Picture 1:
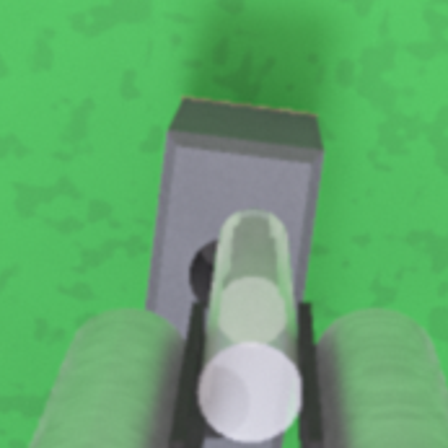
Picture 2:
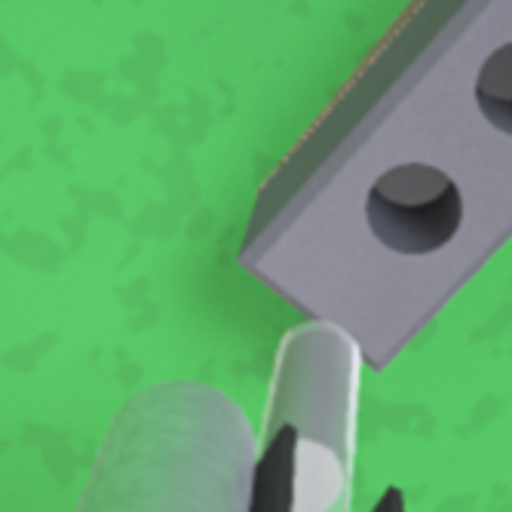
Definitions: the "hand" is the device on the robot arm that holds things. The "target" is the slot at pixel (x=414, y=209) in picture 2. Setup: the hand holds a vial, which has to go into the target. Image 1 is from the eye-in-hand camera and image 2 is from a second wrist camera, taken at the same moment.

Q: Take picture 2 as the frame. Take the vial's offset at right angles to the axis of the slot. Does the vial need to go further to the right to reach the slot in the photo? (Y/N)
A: Y
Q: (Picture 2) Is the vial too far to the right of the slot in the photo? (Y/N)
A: N
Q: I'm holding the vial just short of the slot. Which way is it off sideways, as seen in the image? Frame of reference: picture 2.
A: Left.
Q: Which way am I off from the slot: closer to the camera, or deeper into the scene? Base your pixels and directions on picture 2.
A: Deeper into the scene.
